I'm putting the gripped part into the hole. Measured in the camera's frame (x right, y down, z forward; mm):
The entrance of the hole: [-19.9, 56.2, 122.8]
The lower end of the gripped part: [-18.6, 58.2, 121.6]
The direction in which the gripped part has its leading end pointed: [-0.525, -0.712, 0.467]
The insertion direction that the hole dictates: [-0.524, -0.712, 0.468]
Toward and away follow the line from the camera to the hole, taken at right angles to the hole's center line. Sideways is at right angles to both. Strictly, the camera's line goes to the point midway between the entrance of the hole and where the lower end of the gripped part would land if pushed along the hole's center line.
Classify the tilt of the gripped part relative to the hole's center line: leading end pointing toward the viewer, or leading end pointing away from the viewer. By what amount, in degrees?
0 degrees
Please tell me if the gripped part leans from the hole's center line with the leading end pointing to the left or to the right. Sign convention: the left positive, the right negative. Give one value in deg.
0
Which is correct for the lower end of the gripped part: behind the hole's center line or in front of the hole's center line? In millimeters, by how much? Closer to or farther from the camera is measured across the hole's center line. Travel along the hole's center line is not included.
0.1 mm behind
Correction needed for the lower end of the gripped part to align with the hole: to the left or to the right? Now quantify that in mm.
0.1 mm right
